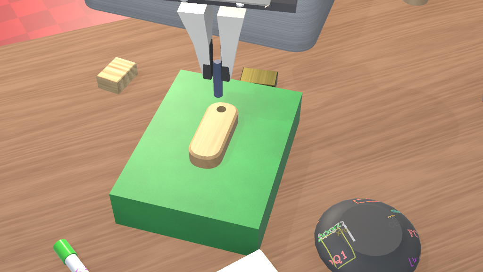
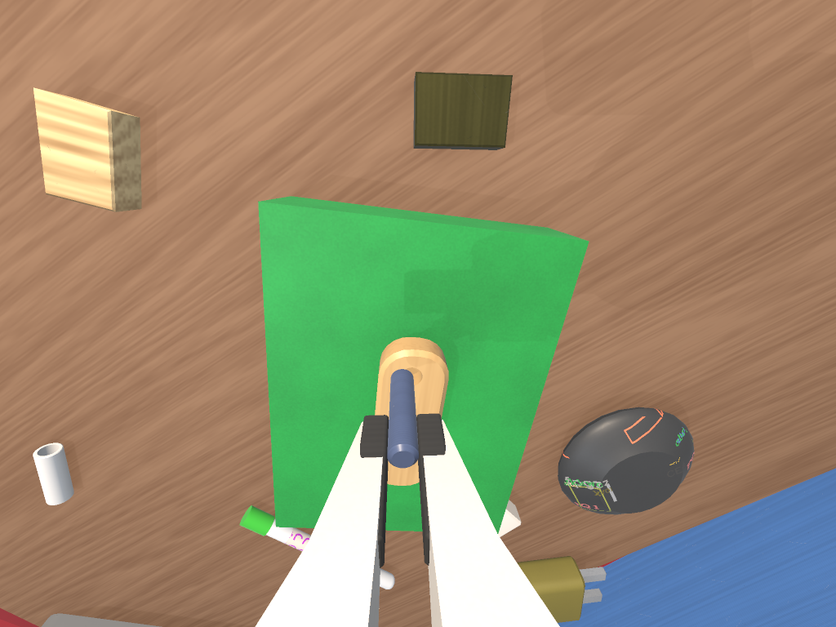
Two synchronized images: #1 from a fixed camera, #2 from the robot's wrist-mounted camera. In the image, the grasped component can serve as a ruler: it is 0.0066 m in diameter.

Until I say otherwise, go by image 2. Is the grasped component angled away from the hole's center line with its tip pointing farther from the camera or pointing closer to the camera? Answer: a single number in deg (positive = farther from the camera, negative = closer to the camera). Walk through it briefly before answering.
If it were straight, the grasped component would be seen about 33° from end-on
It's seen about 33° from end-on
Its back end leans 33 - 33 = 0°
Answer: 0
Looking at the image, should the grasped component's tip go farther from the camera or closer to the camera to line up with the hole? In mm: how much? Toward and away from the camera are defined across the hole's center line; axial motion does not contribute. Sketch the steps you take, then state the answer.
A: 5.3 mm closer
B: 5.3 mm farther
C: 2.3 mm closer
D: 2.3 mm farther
Image 2: tip at [402, 377], hole at [411, 376]
Image 1: tip at [218, 95], hole at [221, 109]
Let g be the gap along the axis, d the offset away from image 2's camera, and s the offset to the right in image 2
s ≈ -2.9 mm
In image 2 it looks -0.1 mm out along the axis: 0.55 g + 0.84 d + 0.02 s = -0.1
In image 1 it looks 9.7 mm out along the axis: 0.74 g - 0.66 d - 0.11 s = 9.7
Solving: g = 8.0 mm, d = -5.3 mm
Answer: B
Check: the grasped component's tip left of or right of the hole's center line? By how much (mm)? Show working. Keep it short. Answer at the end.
Tip at [402, 377], hole at [411, 376]
Gap along the axis ≈ 7.9 mm
Pushed straight in, it lands at [401, 363]
Its miss has a component of 9.3 px left
Scale that way ≈ 3.18 px/mm
Offset = 9.3 / 3.18 = 2.9 mm
Answer: 2.9 mm left
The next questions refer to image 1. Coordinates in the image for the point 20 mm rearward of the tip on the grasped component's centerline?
[217, 73]
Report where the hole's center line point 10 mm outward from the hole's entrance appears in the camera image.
[221, 98]
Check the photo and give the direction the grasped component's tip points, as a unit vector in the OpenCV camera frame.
[-0.01, 0.71, 0.71]
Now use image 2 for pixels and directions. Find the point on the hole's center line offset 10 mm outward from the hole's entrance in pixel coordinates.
[412, 395]
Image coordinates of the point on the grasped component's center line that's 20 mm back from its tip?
[402, 424]
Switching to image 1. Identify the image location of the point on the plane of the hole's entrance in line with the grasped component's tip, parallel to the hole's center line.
[218, 104]
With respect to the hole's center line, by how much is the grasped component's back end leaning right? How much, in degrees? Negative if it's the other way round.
0
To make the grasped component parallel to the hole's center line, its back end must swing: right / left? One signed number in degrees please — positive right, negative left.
0
